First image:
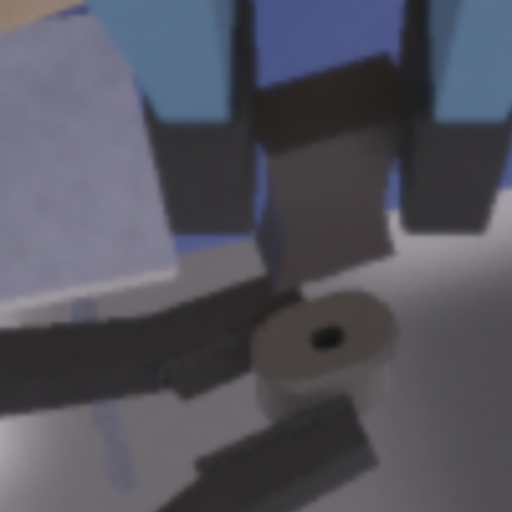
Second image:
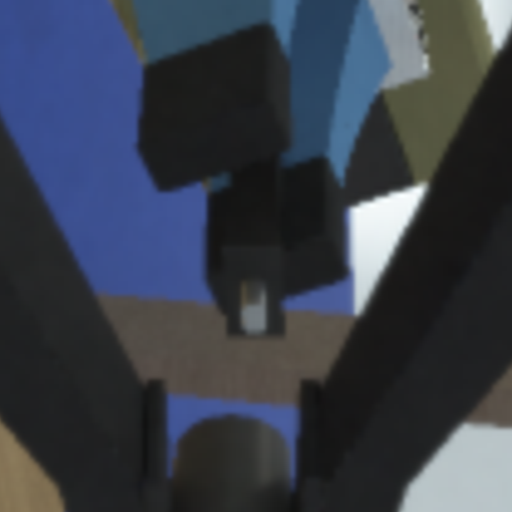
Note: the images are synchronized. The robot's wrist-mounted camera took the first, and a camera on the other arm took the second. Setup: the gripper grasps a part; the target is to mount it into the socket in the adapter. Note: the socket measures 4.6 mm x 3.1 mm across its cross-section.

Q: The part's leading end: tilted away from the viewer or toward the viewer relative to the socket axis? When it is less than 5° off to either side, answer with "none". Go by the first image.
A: none
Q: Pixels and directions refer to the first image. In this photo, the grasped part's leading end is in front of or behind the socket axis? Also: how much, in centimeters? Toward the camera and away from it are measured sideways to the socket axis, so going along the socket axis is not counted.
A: 0.23 cm in front
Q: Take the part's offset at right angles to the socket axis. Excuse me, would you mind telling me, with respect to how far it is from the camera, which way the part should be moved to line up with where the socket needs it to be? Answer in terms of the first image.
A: Farther from the camera
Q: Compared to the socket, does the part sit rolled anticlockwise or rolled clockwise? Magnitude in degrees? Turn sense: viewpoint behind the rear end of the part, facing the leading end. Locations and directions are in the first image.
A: Hard to tell from this view: probably between 22.0° clockwise and 12.0° anticlockwise. I'd look again from closer, or from another side.
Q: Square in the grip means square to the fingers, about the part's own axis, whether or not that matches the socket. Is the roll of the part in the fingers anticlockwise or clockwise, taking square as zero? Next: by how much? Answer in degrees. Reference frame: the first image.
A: Hard to tell from this view: probably between 6.0° anticlockwise and 40.0° anticlockwise. A closer look or another angle would help.
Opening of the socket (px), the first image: (328, 338)
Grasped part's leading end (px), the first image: (324, 267)
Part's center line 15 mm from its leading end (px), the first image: (326, 195)
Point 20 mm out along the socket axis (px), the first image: (330, 263)
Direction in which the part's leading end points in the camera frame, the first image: [0.00, 0.43, 0.90]
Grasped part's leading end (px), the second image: (254, 319)
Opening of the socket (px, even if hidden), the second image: (237, 475)
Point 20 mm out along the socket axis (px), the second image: (238, 350)
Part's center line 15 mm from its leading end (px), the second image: (254, 238)
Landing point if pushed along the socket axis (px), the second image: (254, 464)
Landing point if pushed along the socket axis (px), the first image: (322, 354)
